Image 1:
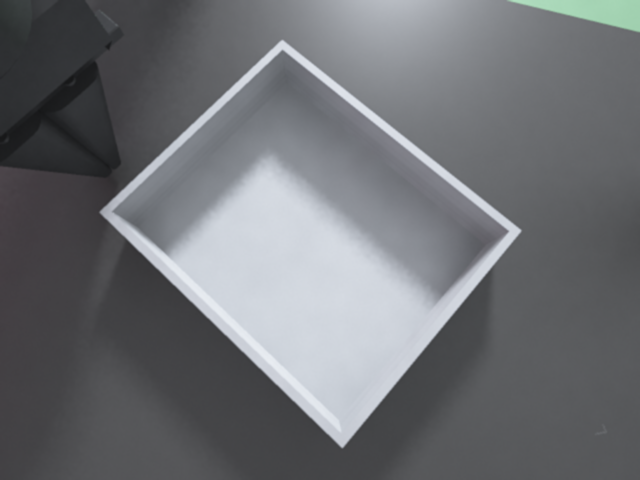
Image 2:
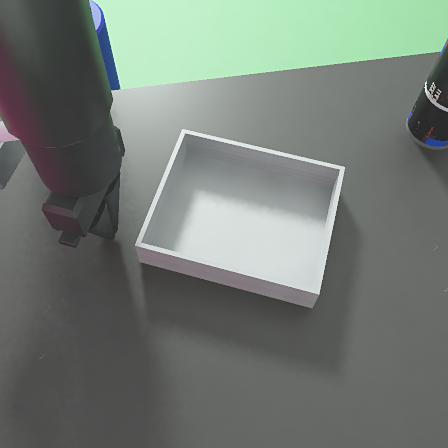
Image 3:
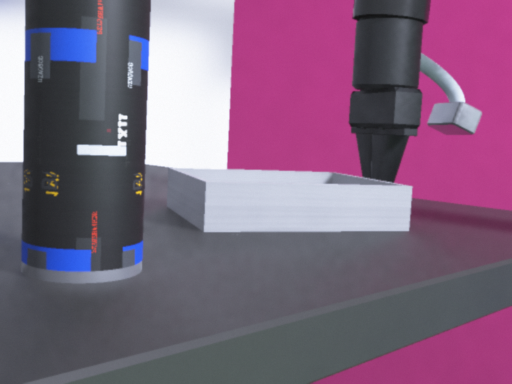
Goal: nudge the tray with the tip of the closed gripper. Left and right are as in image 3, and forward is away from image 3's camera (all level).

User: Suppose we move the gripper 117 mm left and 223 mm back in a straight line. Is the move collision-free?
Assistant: No
